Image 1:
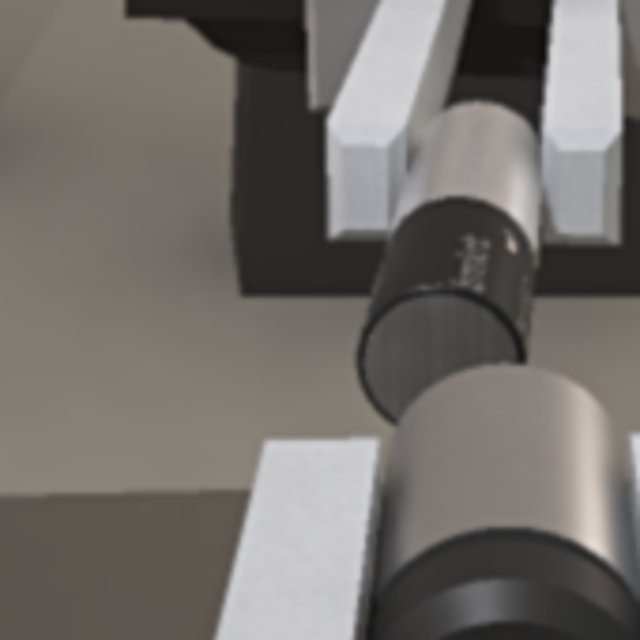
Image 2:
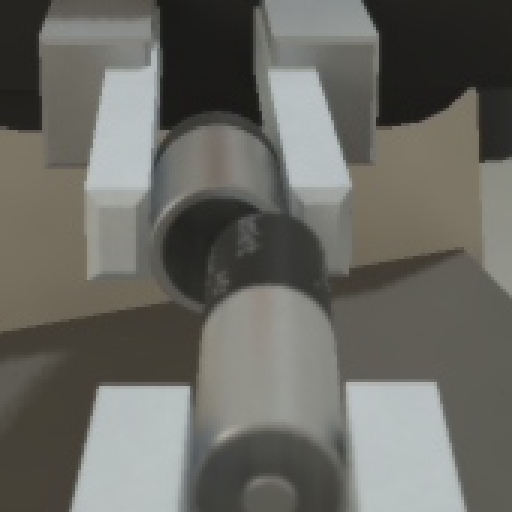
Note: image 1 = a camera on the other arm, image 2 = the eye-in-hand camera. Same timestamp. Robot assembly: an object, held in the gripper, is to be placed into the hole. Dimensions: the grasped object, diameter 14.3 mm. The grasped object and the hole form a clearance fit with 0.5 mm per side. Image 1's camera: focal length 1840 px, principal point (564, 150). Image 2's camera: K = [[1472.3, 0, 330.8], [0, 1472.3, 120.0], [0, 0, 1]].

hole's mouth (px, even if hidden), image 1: (505, 470)
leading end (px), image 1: (441, 366)
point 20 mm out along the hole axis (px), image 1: (504, 357)
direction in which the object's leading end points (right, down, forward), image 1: [-0.02, 0.33, -0.94]
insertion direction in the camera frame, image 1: [0.03, 0.33, -0.94]
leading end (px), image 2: (267, 265)
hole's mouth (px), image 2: (221, 252)
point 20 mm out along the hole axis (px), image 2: (225, 320)
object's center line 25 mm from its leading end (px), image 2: (268, 362)
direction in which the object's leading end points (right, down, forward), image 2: [-0.04, -0.31, 0.95]
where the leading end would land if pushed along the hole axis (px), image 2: (262, 228)
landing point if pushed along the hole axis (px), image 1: (436, 434)

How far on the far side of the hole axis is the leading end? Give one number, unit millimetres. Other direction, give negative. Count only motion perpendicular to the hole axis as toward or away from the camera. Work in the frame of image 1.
-3.0

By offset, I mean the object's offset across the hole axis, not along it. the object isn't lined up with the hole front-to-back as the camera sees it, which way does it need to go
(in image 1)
back, away from the camera

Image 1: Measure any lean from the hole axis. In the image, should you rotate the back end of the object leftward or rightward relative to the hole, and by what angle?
Leftward, 3°

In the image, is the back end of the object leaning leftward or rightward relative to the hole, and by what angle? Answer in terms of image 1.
Rightward, 3°
